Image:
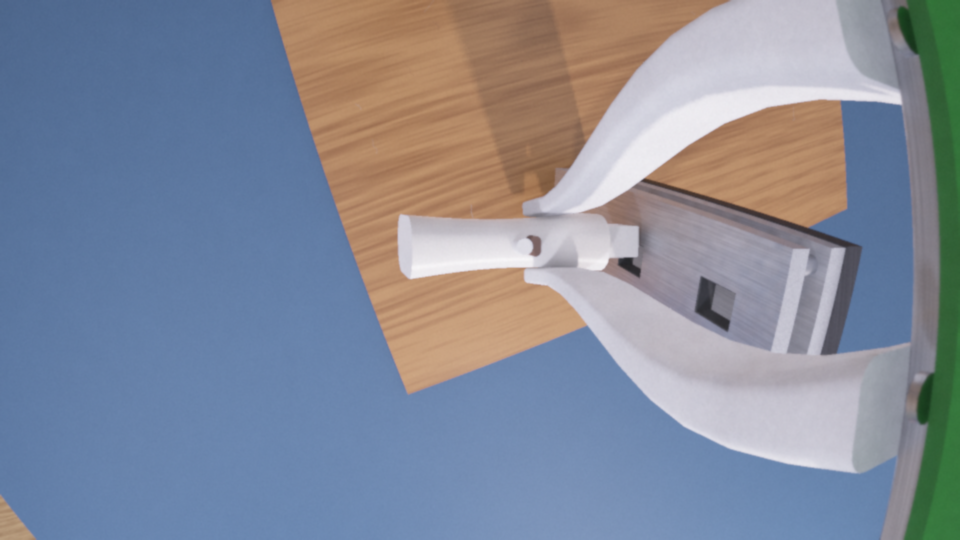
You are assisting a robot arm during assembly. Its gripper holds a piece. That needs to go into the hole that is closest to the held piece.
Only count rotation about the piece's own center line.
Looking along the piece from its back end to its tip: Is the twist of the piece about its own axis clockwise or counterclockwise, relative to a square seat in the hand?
Clockwise
